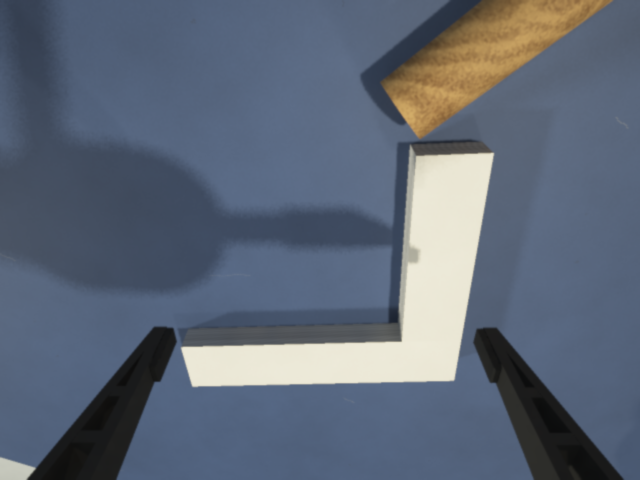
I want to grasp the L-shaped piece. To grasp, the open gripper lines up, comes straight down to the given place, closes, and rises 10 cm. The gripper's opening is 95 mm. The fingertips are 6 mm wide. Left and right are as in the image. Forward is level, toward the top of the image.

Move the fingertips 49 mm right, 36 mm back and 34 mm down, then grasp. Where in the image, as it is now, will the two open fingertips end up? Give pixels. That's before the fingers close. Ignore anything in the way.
(328, 340) and (550, 341)

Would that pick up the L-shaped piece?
No

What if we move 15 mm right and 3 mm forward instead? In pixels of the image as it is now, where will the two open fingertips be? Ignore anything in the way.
(222, 326) and (525, 327)

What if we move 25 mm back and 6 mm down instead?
(192, 372) and (456, 373)
